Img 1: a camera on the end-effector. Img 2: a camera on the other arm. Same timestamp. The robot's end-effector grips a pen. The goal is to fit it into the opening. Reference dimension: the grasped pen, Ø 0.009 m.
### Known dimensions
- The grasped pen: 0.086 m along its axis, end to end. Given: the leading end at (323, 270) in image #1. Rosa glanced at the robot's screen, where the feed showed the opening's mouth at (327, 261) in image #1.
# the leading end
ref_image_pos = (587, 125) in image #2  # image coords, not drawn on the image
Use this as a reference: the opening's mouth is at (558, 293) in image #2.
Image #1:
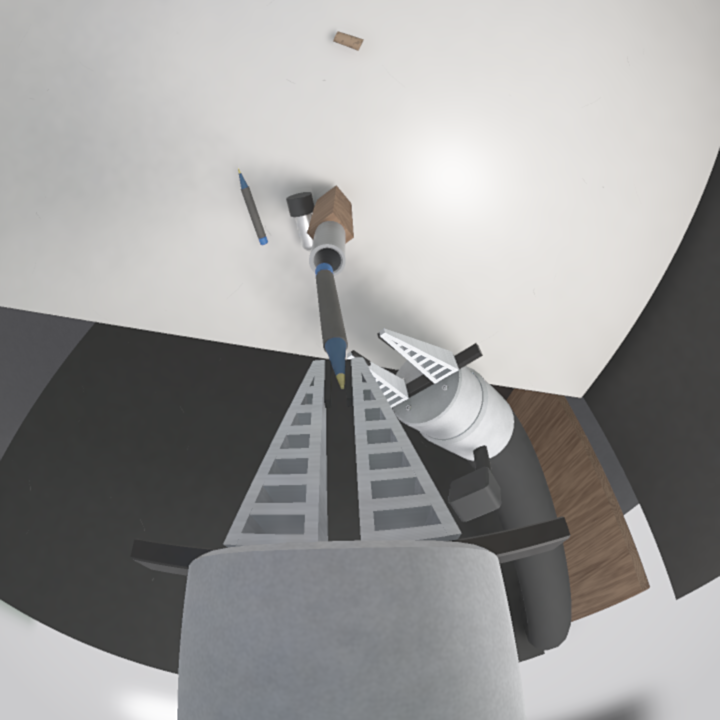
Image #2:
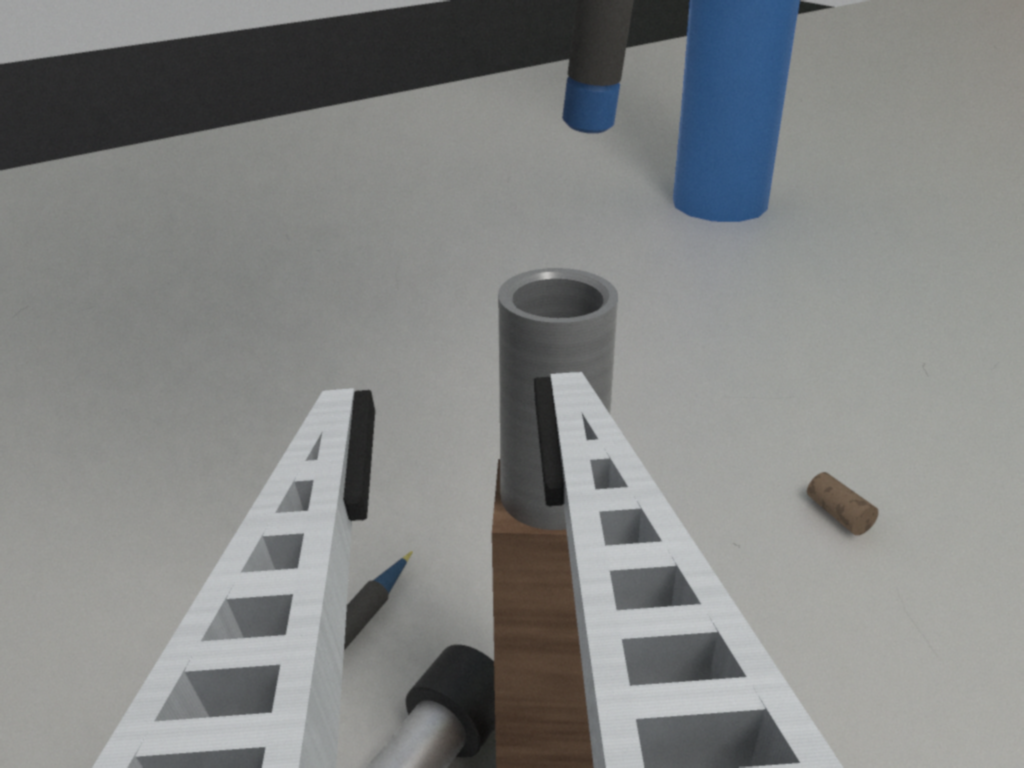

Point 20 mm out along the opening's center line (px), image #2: (560, 189)
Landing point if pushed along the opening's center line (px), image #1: (326, 249)
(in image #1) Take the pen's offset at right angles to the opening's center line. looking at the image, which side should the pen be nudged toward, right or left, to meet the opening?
right
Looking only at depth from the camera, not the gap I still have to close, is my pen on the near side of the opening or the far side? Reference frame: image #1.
It's on the near side.
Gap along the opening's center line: 29.3 mm
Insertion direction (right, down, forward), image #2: [0.00, 0.84, 0.54]
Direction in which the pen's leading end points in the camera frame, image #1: [-0.15, -0.64, 0.75]
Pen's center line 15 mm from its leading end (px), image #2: (599, 36)
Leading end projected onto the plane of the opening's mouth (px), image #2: (581, 279)
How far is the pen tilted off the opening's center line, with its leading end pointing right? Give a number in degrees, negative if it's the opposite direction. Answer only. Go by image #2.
-5.3
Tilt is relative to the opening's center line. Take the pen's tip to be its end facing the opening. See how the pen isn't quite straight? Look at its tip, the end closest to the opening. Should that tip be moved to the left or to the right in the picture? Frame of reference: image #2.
Right
